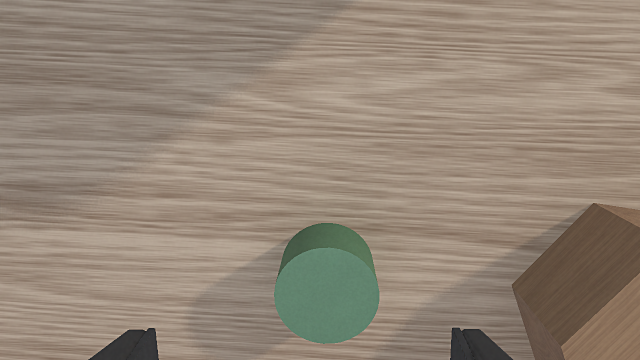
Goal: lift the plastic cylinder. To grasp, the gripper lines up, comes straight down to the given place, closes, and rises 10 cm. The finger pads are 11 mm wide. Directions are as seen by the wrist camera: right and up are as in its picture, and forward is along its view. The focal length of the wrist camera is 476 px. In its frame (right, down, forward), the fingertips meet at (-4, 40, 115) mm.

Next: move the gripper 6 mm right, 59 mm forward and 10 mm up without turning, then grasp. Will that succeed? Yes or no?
Yes
